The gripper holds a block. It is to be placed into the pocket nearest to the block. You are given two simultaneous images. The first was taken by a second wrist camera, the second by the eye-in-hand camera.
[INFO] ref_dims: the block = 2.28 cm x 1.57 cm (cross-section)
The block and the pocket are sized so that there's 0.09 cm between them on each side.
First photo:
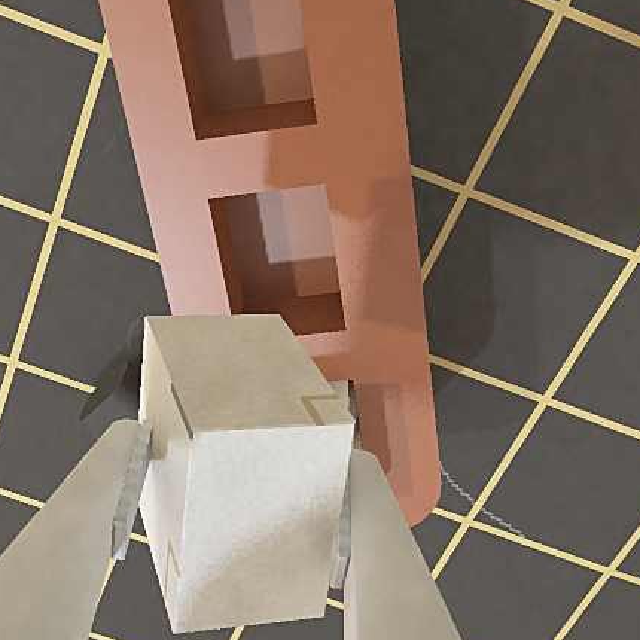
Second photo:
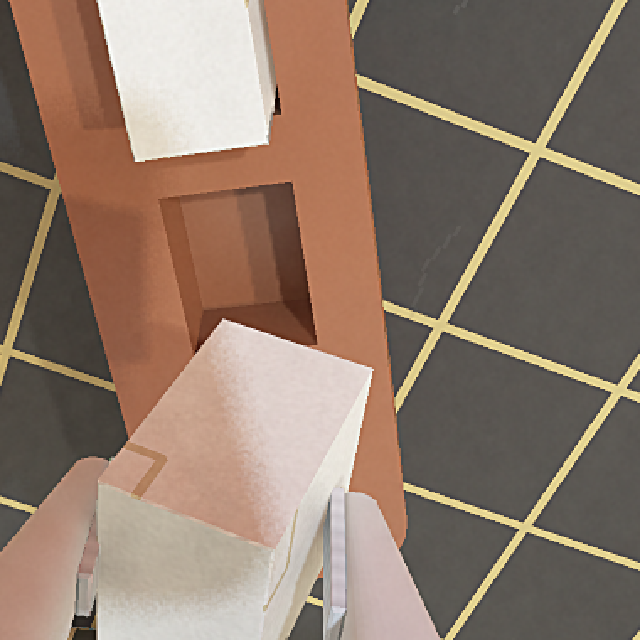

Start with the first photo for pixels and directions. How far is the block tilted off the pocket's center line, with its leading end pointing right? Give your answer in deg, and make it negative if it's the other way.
-19
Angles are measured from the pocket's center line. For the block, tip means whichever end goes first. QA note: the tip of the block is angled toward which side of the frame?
Left
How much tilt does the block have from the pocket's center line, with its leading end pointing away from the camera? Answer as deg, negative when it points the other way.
7
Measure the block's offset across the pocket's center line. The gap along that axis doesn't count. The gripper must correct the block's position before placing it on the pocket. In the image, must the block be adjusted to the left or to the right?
To the right
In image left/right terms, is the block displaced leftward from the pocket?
Yes
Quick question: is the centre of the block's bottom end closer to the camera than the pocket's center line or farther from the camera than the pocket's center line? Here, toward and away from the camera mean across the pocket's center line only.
Farther
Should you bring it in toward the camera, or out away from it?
In toward the camera
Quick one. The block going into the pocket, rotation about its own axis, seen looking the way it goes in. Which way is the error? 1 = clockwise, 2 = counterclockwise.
1
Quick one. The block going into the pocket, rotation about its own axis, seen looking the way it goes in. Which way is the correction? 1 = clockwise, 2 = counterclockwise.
2
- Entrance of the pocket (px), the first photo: x=279, y=266
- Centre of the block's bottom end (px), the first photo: x=205, y=402
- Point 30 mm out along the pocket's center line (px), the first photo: x=266, y=372
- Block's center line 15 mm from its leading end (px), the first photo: x=236, y=471
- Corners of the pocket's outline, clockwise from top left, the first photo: x=207, y=198, x=325, y=183, x=346, y=330, x=236, y=342
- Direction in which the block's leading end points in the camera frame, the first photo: [-0.27, -0.38, 0.89]
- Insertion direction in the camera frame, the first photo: [0.07, -0.46, 0.88]
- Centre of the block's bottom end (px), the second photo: x=284, y=428
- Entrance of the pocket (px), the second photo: x=240, y=274
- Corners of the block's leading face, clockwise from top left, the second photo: x=223, y=318, x=373, y=367, x=340, y=530, x=208, y=480
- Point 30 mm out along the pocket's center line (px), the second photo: x=222, y=404
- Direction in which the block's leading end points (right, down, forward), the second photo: [0.40, -0.52, 0.75]
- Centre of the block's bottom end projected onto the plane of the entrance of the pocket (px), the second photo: x=292, y=268
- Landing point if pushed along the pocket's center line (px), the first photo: x=233, y=271
